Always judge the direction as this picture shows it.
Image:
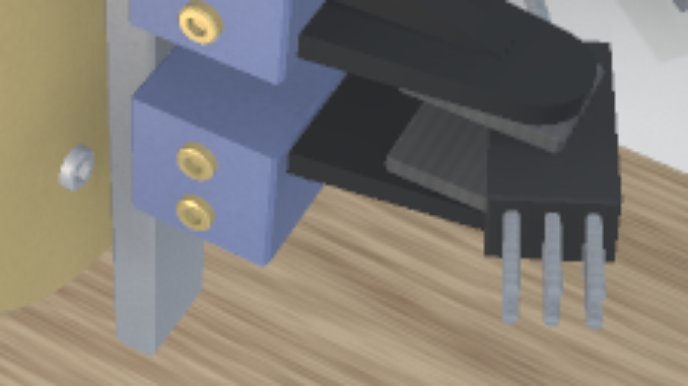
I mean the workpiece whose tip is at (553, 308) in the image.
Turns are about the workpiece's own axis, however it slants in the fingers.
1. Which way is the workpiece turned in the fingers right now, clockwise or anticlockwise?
Anticlockwise
